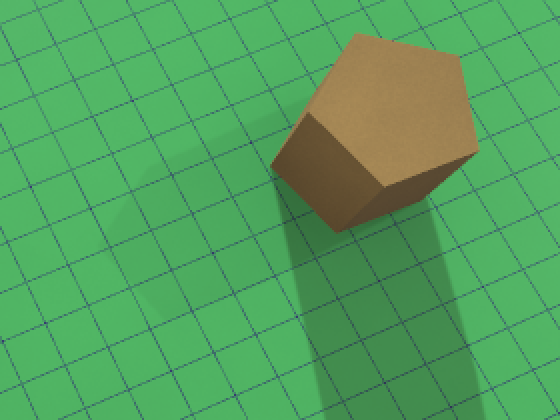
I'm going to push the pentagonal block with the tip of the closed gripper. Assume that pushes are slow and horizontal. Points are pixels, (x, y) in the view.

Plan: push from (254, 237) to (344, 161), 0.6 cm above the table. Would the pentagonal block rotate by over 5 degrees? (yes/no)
no
